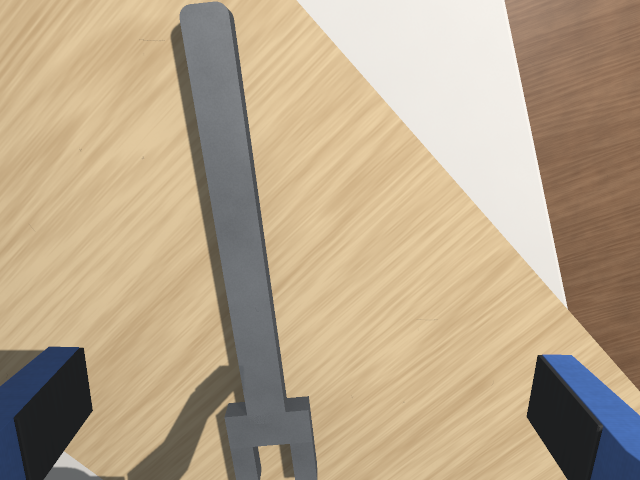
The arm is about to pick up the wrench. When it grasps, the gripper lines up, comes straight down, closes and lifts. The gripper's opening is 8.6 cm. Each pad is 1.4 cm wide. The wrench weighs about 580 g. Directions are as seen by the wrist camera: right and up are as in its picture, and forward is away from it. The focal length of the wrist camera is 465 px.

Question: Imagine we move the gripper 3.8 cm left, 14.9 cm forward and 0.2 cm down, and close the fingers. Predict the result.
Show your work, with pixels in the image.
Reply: Open fingertips: (159, 297) and (326, 300)
Their height above the table: 0.7 cm
Way in: clear.
The fingers overlap it by 0.5 cm from their tips.
Width at the pads: 2.2 cm
Once gripped, the pads press on it about 5° from head-on.
Weight: about 580 g
Center of mass: (250, 298), 0.0 cm horizontally from the middle of where it's gripped
The pads can hold that.
Answer: It's held firmly, and lifts cleanly.

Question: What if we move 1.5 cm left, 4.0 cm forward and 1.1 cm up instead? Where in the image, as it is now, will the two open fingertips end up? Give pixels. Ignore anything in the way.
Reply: (105, 295) and (411, 300)

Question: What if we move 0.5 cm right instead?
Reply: (115, 379) and (557, 386)
